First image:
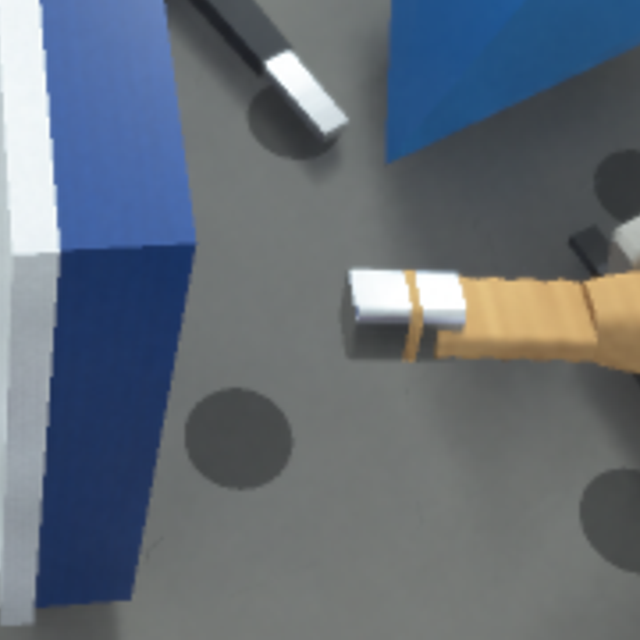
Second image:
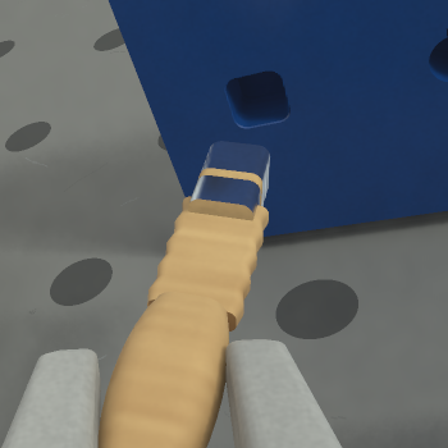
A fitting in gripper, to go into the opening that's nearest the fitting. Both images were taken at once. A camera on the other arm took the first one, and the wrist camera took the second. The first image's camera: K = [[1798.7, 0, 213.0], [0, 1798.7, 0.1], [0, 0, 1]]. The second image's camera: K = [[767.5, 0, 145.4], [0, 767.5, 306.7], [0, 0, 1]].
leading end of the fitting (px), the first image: [347, 314]
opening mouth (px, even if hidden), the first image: [133, 352]
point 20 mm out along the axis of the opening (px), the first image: [299, 342]
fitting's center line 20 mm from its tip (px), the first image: [511, 318]
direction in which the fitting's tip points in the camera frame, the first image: [-0.99, -0.04, -0.10]
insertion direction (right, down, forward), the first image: [-0.99, 0.03, -0.16]
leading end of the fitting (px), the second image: [239, 166]
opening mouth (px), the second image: [257, 100]
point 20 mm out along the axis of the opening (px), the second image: [245, 171]
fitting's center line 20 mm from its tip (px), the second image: [208, 263]
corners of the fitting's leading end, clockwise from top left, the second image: [211, 139], [269, 146], [266, 192], [212, 185]
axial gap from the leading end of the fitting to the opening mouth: 25 mm
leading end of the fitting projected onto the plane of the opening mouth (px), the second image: [256, 75]
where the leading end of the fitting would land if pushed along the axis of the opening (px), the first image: [135, 326]

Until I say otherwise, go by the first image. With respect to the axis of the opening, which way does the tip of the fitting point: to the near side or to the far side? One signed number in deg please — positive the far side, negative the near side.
3

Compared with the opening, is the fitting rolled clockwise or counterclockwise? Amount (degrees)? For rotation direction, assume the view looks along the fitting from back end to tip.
17 degrees clockwise

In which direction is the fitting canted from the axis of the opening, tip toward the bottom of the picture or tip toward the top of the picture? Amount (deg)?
5 degrees up

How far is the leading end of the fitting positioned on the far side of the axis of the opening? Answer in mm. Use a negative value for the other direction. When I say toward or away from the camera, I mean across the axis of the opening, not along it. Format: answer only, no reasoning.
-4

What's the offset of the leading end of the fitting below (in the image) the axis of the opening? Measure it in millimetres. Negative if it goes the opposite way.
-3

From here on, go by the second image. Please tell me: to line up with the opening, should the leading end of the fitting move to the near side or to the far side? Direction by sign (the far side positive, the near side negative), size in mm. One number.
5

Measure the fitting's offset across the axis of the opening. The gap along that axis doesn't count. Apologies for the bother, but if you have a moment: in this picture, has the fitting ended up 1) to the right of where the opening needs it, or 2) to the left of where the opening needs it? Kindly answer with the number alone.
2
